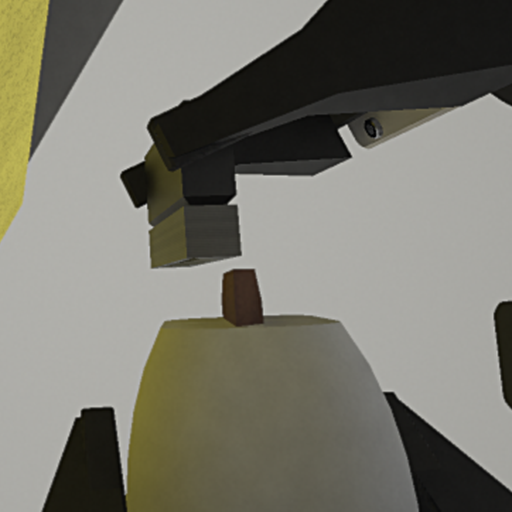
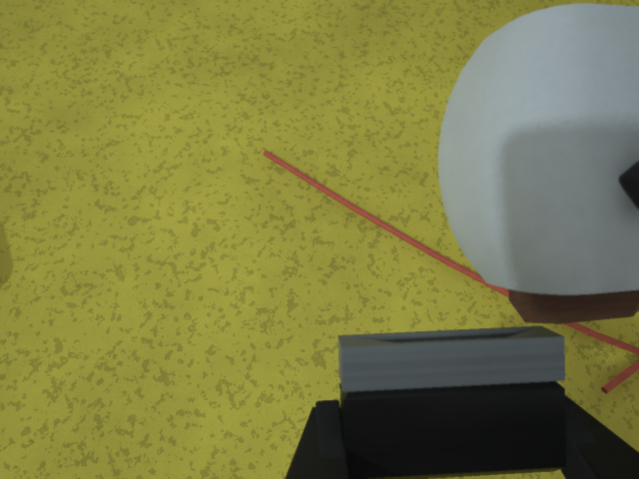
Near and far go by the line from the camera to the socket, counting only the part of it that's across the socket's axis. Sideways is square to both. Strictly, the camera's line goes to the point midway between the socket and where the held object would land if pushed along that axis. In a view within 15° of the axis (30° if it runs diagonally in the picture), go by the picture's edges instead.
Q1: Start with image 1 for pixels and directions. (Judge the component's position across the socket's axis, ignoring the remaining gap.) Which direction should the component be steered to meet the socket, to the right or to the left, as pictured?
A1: It should be steered to the left.
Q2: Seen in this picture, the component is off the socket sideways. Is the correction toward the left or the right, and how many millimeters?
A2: Toward the left, 8 mm
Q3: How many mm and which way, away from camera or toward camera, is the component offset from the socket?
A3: 27 mm toward the camera.
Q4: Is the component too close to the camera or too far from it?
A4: Too close
